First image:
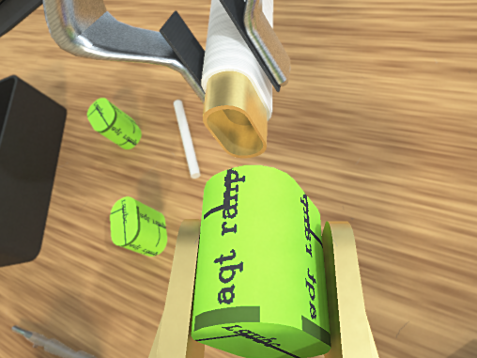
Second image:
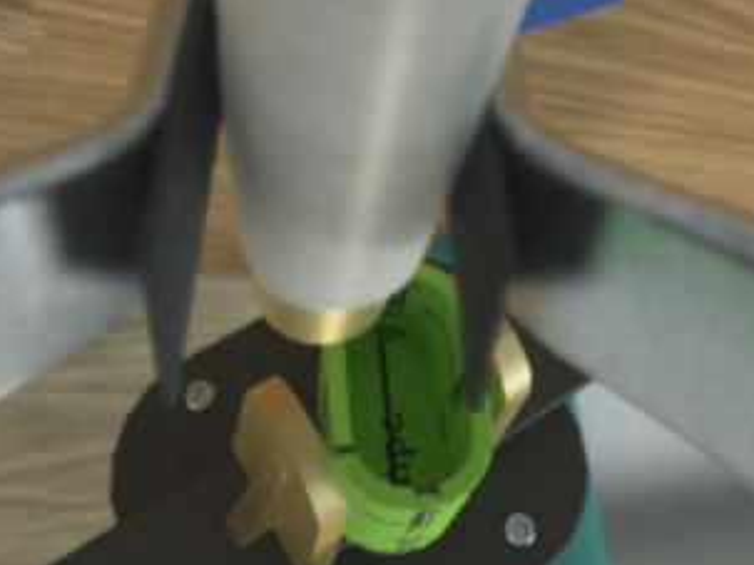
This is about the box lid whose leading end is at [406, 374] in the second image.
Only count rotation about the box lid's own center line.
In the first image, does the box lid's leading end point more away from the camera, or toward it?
Away
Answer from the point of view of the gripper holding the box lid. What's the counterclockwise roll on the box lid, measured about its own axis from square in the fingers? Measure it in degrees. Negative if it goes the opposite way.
27
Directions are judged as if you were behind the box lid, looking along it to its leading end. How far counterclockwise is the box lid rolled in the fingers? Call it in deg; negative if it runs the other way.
27
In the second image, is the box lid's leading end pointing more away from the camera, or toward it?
Toward
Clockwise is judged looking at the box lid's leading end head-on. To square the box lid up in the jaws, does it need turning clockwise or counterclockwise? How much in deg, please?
27° counterclockwise
